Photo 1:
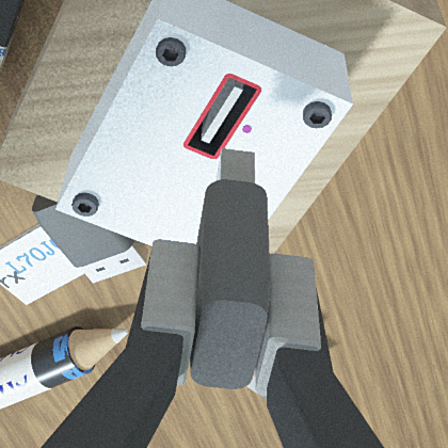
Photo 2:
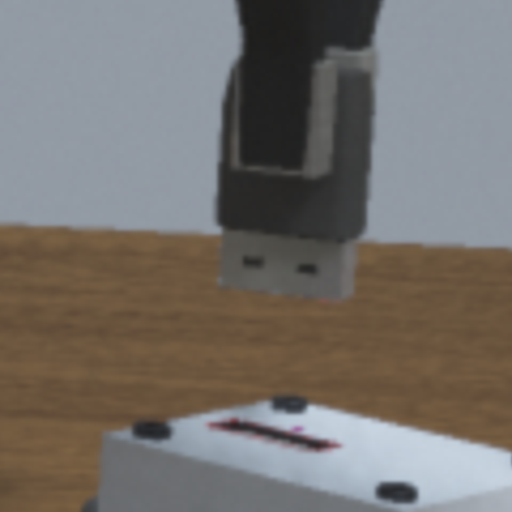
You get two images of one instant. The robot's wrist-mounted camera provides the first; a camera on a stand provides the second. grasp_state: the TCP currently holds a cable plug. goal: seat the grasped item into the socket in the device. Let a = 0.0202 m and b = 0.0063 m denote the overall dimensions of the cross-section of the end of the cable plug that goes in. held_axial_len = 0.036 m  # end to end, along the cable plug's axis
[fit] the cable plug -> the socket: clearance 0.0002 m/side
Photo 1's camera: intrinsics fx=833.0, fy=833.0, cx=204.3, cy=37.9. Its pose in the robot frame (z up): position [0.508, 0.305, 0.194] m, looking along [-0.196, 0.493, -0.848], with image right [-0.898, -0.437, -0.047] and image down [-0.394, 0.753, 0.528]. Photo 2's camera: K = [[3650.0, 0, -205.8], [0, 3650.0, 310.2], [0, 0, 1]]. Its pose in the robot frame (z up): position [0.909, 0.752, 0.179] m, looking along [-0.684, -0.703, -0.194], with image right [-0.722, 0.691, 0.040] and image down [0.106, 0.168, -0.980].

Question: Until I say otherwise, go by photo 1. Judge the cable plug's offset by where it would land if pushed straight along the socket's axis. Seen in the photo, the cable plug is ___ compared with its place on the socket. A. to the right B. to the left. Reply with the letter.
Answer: A

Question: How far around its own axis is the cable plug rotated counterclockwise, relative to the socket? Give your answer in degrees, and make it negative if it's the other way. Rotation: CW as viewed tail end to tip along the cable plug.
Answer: 19

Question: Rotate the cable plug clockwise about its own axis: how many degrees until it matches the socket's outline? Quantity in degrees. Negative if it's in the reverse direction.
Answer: 19

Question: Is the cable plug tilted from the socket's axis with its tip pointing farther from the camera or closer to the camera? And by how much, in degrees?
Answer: 0°
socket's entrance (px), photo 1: (221, 117)
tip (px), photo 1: (230, 189)
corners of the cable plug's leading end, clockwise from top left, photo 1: (221, 147), (254, 151), (238, 229), (207, 225)
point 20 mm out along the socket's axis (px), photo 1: (218, 180)
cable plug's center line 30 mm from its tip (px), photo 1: (228, 317)
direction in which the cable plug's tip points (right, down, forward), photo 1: [0.04, -0.53, 0.85]
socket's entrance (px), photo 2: (273, 435)
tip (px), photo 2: (285, 291)
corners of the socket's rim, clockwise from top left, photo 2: (209, 425), (236, 420), (338, 445), (311, 450)
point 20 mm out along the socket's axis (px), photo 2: (281, 310)
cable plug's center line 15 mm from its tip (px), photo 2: (291, 197)
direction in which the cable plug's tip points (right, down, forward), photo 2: [-0.04, 0.98, 0.19]
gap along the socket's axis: 22.6 mm
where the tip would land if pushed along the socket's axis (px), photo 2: (275, 432)
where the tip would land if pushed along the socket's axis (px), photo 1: (232, 117)

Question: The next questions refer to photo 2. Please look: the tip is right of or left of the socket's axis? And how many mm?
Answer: right, 0.3 mm
